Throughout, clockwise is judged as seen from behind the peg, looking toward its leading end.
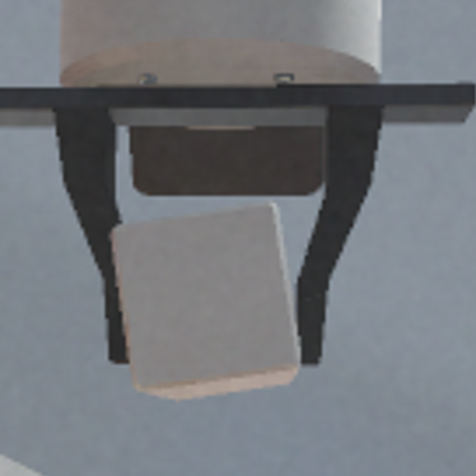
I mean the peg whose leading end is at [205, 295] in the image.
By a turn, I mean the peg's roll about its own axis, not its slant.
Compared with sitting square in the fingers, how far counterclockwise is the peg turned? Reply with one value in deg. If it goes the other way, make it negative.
-9

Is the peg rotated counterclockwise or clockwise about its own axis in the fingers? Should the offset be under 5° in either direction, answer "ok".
Clockwise
